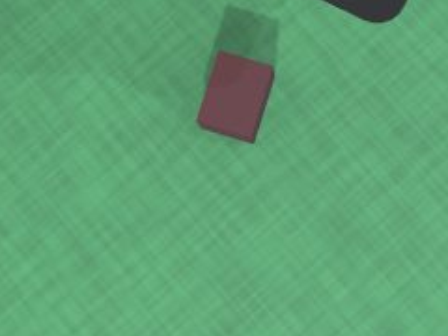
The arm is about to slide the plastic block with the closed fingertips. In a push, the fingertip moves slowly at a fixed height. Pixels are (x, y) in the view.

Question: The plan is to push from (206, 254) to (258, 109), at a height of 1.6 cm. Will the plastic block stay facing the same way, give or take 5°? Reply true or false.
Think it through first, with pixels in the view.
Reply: In the view, it goes mostly up.
The center of mass is at (236, 98).
The push's line passes right of the center of mass.
Pushing up, right of the center of mass, turns it counterclockwise.
Answer: false
